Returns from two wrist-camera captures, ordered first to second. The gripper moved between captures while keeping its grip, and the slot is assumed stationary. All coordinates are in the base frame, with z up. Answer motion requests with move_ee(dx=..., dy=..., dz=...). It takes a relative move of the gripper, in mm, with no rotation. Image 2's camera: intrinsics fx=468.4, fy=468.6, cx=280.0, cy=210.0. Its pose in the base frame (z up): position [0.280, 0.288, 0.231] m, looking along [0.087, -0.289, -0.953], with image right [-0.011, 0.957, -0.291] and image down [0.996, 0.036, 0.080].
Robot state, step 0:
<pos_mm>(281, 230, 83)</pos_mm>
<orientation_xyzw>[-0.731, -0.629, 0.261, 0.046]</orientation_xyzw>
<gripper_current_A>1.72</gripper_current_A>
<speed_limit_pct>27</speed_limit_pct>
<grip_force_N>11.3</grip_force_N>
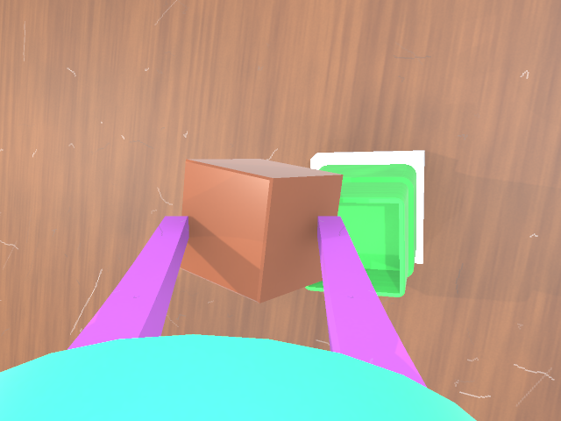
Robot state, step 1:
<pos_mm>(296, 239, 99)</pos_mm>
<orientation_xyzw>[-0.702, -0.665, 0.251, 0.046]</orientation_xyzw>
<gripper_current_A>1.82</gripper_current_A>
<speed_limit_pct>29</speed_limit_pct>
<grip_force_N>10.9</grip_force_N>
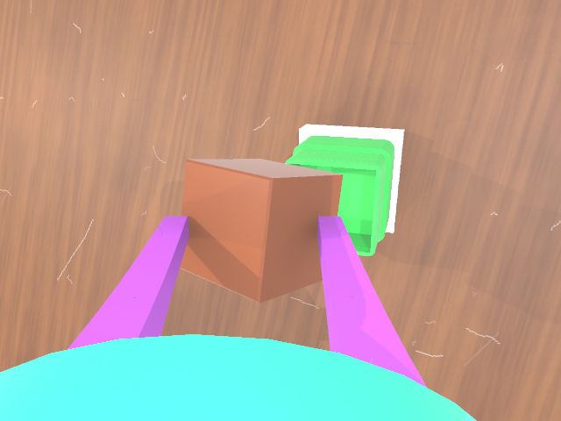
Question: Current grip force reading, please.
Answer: 10.9 N
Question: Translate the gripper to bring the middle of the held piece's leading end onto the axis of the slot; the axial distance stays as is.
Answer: move_ee(dx=8, dy=5, dz=-2)
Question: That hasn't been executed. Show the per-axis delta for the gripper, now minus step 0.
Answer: (15, 9, 16)
